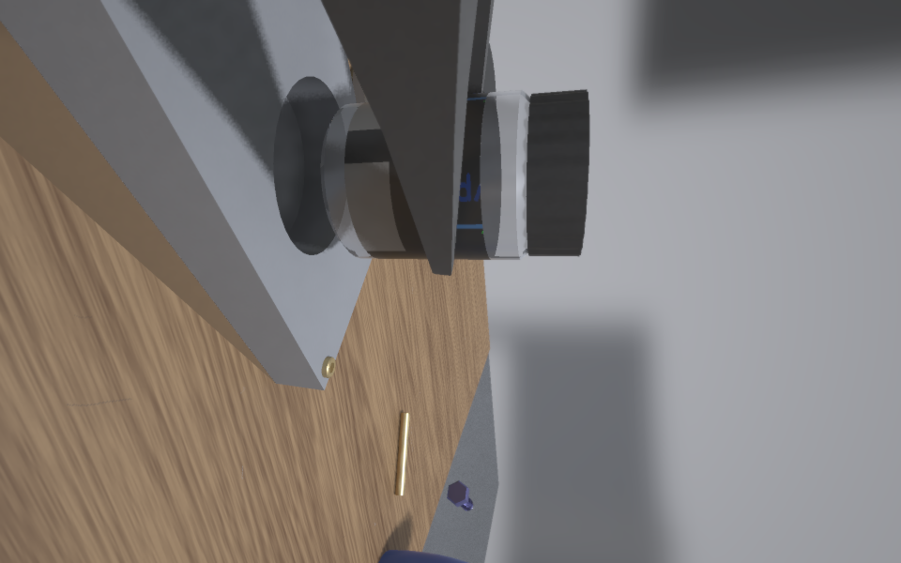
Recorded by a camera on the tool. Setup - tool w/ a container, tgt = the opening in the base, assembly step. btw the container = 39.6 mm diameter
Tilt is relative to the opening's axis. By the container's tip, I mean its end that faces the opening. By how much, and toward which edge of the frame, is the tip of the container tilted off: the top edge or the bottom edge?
6° toward the bottom edge

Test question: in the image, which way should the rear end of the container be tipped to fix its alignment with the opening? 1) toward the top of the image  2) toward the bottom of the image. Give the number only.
2

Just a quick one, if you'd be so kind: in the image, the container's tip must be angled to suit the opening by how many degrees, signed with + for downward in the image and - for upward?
-6°

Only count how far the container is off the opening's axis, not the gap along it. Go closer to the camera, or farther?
Closer.

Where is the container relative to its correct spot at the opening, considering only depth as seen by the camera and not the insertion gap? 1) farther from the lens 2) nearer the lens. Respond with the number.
1

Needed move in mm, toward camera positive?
2.4 mm

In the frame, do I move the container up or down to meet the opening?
up

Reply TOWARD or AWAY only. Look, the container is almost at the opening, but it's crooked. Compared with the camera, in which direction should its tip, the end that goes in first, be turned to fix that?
TOWARD
